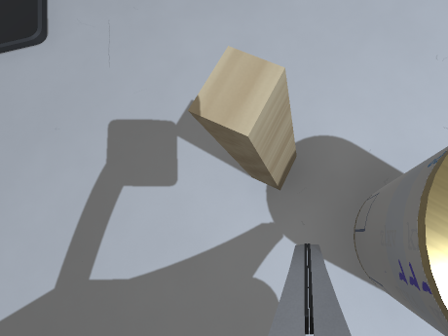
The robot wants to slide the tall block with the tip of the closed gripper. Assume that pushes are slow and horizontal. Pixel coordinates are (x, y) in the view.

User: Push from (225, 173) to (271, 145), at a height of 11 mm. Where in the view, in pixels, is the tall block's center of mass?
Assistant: (262, 141)

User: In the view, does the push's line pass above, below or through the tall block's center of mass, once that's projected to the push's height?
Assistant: Above it

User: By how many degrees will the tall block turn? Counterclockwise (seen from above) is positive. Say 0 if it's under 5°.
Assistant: -15
